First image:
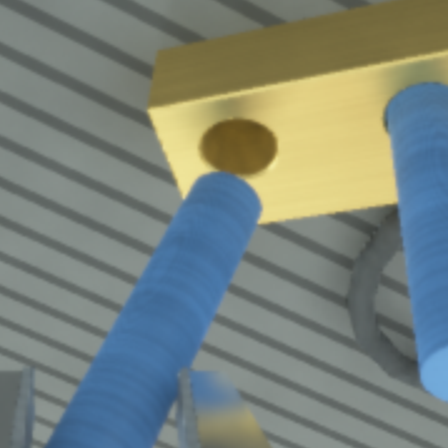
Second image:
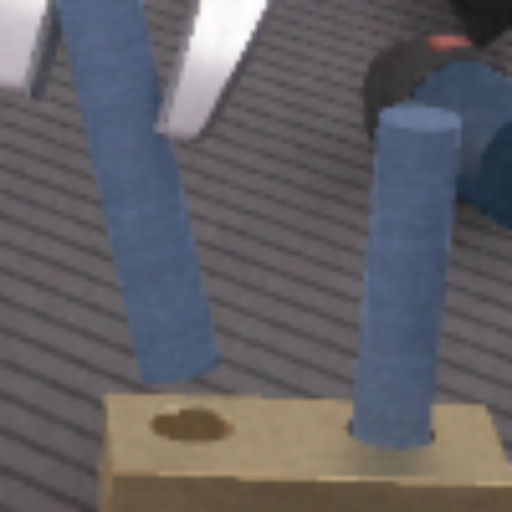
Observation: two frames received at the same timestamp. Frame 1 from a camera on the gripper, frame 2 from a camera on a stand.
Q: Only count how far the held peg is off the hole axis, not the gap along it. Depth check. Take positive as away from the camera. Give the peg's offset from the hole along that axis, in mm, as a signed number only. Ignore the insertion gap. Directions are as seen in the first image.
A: +3.0
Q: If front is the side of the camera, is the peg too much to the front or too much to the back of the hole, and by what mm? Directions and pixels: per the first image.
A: Too much to the back, 3.0 mm.
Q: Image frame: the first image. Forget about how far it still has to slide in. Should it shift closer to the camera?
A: Yes
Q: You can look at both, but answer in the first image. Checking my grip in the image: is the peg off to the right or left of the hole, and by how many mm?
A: Left, 1.8 mm
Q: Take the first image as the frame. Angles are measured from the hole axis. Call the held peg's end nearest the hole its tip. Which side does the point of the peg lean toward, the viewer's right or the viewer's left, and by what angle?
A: The viewer's right, 16°
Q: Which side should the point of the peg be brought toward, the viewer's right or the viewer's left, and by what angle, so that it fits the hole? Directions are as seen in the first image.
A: The viewer's left, 16°
